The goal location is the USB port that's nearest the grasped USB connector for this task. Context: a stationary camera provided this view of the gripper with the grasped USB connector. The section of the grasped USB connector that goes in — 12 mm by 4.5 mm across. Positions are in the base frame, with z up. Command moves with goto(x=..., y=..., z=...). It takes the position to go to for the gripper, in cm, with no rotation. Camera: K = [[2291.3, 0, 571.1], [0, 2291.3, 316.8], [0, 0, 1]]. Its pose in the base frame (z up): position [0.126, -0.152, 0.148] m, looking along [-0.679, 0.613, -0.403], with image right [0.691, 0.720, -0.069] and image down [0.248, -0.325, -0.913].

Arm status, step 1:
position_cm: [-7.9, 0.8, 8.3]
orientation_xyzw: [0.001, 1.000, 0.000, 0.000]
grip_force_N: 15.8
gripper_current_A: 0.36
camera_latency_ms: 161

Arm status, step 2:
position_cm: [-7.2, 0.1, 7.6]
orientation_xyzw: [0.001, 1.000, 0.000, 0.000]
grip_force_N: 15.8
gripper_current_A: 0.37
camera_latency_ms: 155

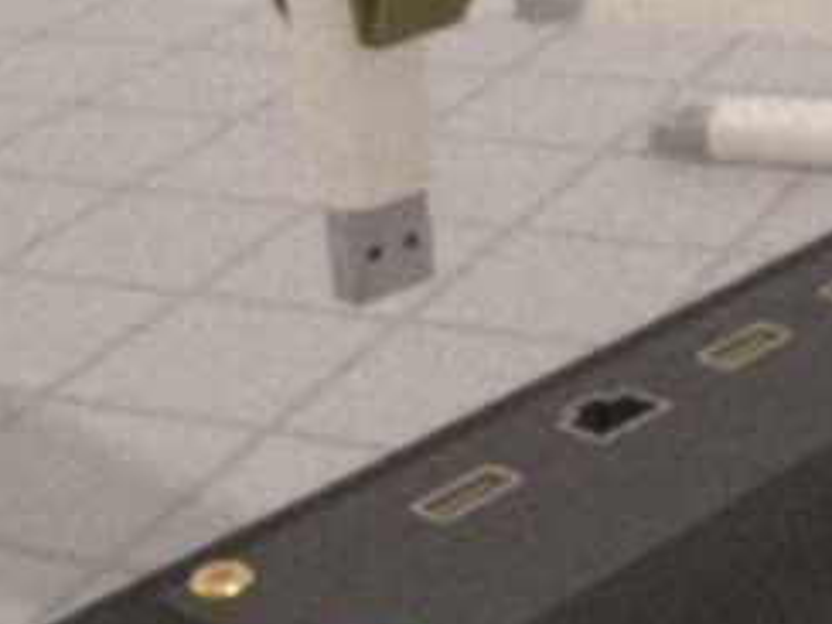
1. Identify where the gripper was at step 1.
[-7.9, 0.8, 8.3]
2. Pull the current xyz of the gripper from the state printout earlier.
[-7.2, 0.1, 7.6]
